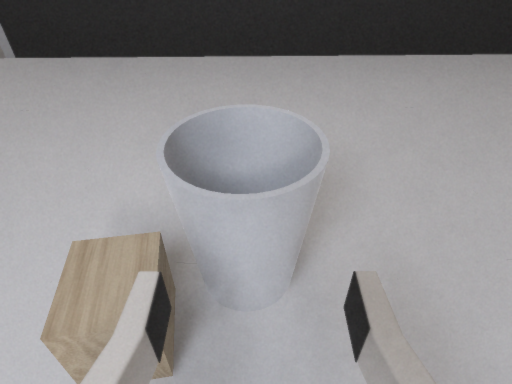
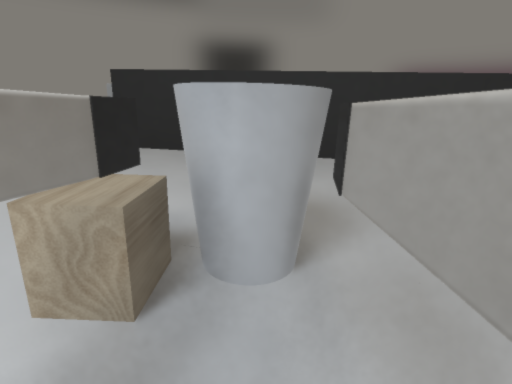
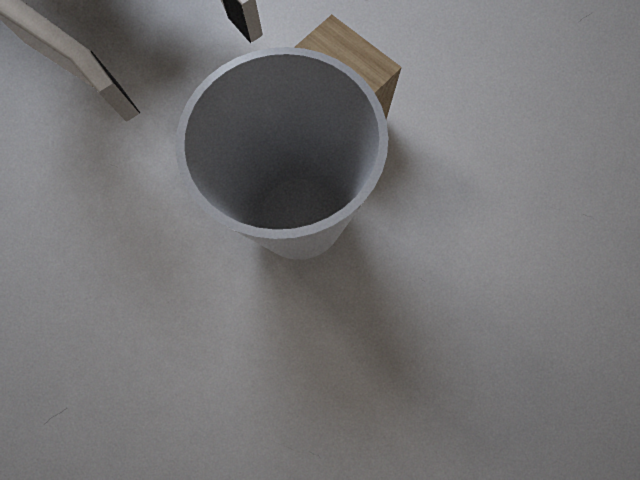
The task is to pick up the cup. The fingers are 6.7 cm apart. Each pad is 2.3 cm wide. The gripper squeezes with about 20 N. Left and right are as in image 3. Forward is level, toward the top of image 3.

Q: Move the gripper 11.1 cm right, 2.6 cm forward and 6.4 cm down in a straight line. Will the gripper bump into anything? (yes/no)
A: yes
